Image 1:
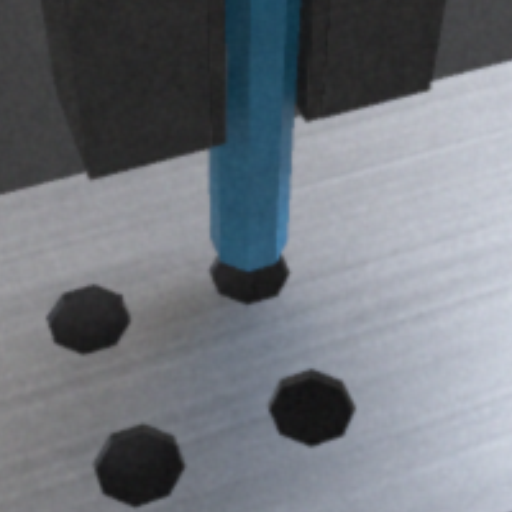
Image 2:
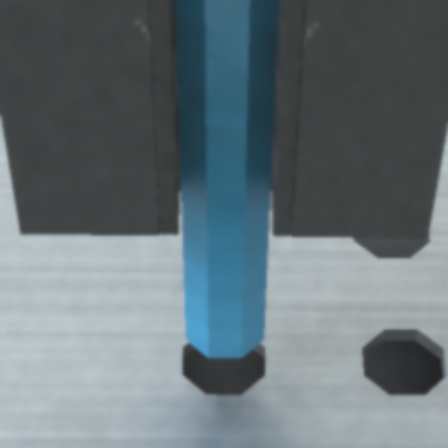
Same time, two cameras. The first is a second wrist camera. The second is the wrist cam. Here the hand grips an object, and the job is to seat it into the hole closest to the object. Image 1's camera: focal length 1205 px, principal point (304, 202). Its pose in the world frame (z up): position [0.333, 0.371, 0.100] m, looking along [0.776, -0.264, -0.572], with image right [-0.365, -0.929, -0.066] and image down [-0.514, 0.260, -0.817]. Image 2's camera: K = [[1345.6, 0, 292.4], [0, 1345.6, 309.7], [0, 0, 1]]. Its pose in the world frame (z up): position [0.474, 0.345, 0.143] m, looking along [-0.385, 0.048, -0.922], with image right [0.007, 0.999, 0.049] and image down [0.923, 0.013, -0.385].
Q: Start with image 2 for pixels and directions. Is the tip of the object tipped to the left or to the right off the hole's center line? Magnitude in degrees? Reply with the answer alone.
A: 0 degrees
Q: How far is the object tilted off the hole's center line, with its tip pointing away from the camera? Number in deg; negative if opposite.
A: 0
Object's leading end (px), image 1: (249, 242)
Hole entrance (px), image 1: (249, 271)
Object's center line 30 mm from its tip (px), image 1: (251, 19)
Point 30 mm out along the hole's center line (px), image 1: (252, 63)
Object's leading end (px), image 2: (225, 328)
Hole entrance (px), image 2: (223, 360)
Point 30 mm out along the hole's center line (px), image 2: (225, 127)
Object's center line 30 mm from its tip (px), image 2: (226, 78)
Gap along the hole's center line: 5.0 mm
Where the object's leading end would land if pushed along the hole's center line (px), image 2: (224, 361)
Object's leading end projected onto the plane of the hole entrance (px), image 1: (248, 271)
